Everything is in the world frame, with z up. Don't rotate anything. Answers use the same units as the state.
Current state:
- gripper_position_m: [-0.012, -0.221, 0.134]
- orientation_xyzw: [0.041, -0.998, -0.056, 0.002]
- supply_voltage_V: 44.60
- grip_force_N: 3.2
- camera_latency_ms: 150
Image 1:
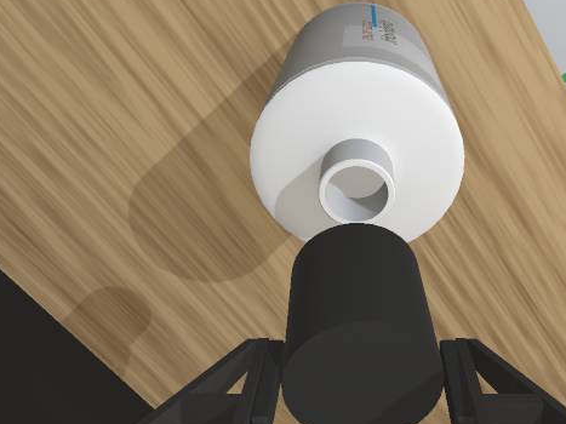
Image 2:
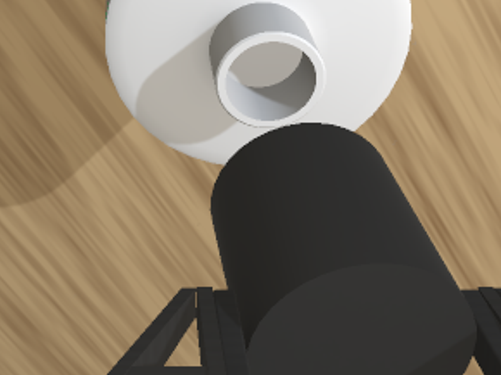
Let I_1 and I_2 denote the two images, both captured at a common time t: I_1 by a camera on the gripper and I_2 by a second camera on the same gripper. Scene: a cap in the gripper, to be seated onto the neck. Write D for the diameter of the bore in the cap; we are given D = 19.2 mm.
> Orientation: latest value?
[0.041, -0.998, -0.056, 0.002]
